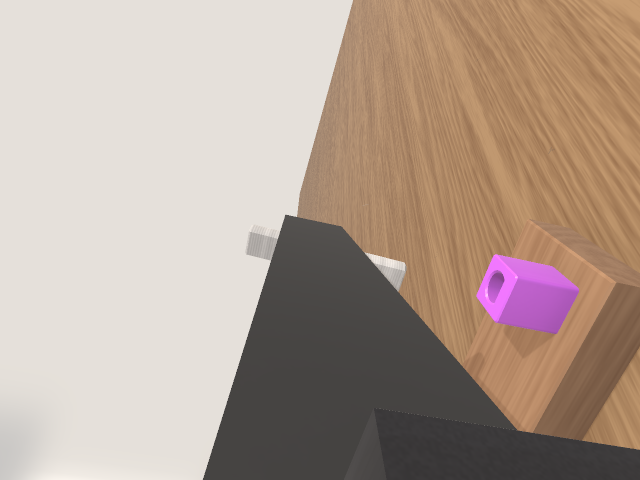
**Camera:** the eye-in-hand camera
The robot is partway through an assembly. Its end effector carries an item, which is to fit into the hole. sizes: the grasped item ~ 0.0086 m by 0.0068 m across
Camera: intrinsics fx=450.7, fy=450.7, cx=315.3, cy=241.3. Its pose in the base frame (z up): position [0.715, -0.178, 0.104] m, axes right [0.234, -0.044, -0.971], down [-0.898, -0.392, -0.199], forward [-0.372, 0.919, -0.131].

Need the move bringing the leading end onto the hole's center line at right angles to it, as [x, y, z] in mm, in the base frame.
[2.8, -0.1, 0.0]
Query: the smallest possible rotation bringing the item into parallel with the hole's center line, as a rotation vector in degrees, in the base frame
[8, 0, 0]
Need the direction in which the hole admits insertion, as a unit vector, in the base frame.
[0.00, 0.00, -1.00]
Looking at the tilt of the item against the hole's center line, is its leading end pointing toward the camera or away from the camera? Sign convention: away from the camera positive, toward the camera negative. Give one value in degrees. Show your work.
If it were straight, the item would be seen about 71° from end-on
It's seen about 78° from end-on
Its rear end leans 78 - 71 = 7° away from the camera, so its leading end points toward the camera
=> -7
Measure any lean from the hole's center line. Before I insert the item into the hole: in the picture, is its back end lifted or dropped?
Lifted
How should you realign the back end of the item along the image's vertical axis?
Tilt it down
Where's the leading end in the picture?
(401, 277)
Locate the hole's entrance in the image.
(494, 287)
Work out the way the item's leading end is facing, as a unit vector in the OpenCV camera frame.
[0.97, 0.25, 0.01]
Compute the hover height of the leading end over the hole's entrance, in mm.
26.8 mm
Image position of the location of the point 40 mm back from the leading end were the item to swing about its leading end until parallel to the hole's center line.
(260, 249)
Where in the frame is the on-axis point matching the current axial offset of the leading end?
(405, 269)
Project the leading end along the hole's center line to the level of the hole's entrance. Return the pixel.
(490, 295)
